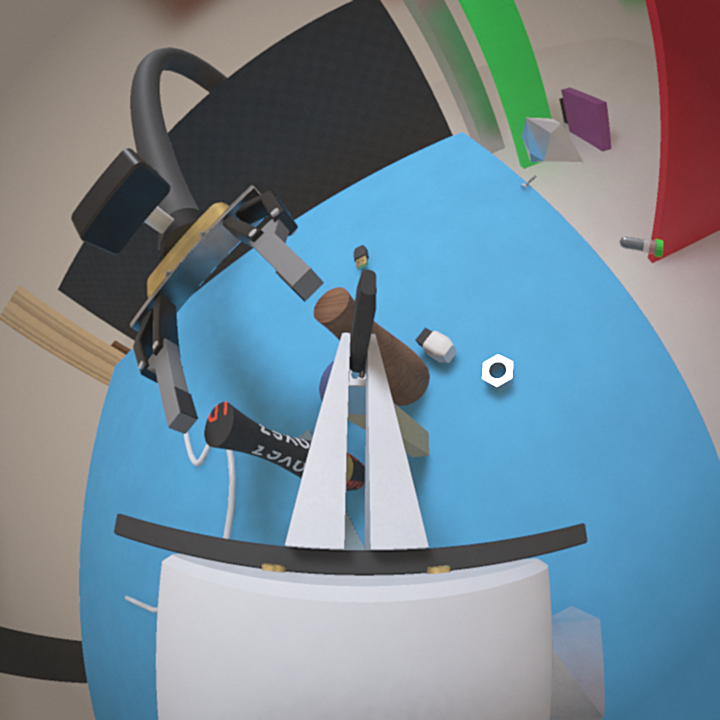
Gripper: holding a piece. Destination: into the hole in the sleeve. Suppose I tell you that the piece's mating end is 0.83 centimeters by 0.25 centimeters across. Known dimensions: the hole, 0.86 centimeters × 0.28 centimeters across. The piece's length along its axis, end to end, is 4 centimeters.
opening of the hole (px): (362,367)
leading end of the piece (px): (354,369)
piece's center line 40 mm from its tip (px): (368,282)
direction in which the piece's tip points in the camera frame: [-0.10, 0.57, 0.82]
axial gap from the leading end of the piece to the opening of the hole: 5.7 mm
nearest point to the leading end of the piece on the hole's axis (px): (362,360)
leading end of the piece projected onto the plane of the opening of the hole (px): (354,376)
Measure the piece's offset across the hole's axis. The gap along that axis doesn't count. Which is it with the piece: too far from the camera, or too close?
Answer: Too close to the camera, 3.7 mm.
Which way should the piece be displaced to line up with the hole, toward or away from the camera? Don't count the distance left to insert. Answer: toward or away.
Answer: away
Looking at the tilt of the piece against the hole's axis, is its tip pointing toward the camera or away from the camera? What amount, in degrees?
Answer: toward, 4°
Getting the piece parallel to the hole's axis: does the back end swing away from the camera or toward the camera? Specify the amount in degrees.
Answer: toward, 4°
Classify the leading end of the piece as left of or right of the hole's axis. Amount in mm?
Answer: left, 2.5 mm
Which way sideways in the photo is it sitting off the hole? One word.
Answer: left
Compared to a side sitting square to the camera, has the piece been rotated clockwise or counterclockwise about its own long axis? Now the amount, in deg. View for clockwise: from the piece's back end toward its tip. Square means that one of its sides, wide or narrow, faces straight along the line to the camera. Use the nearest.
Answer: counterclockwise, 7°
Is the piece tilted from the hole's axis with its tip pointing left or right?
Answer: left
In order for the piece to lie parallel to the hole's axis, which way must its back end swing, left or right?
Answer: left
